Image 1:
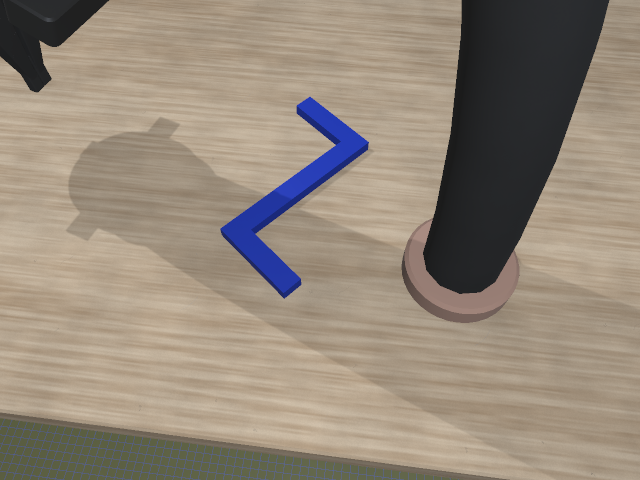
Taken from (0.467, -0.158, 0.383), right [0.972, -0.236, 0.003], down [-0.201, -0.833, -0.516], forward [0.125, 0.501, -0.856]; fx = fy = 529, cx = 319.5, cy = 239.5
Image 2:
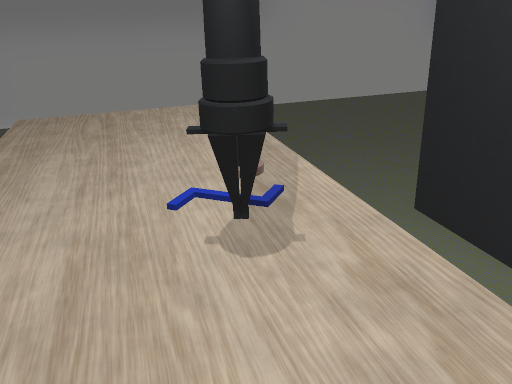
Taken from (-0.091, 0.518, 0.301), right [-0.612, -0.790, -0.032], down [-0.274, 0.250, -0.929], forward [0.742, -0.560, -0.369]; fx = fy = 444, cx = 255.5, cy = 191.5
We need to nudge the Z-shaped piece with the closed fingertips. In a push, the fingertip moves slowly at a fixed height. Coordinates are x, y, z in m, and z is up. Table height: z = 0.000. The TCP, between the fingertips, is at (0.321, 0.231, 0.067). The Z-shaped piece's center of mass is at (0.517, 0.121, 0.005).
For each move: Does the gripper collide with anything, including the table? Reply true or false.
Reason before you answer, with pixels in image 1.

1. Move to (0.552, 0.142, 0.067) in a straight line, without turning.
Path of the gripper's tip: (41, 84) to (332, 112)
Height above the table: 0.067 m to 0.067 m
Nothing is in the way.
Answer: false
